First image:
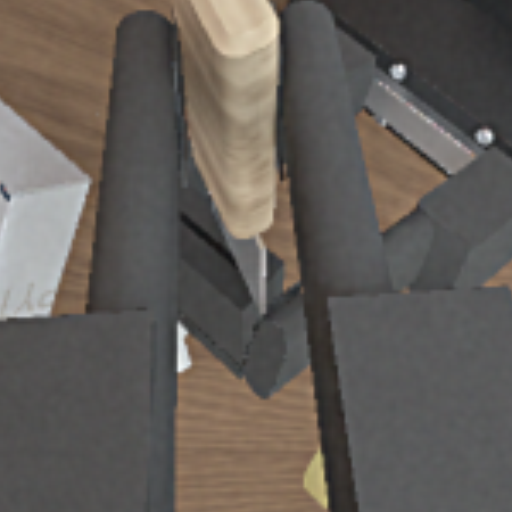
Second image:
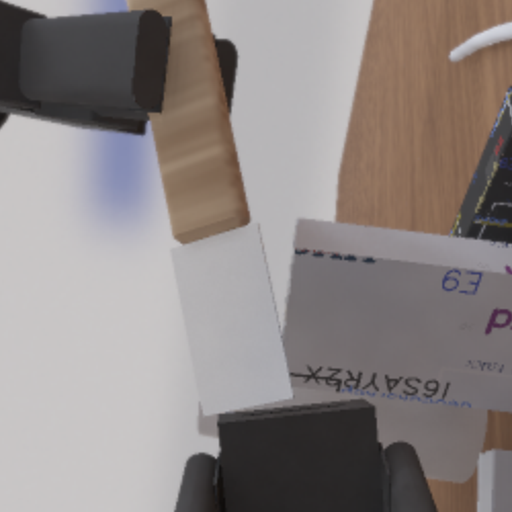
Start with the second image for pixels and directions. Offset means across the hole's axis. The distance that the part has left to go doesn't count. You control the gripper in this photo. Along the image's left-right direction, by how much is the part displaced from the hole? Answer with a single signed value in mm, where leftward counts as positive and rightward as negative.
+12.1 mm
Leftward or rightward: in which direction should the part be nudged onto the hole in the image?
Rightward
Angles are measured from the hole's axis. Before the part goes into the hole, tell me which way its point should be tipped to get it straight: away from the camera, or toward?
Away
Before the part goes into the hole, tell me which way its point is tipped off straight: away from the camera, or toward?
Toward
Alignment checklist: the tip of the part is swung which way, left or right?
right
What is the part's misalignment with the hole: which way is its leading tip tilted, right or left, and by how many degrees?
Right, 6 degrees
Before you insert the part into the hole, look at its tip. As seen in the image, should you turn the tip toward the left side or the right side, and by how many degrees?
The left side, 6 degrees
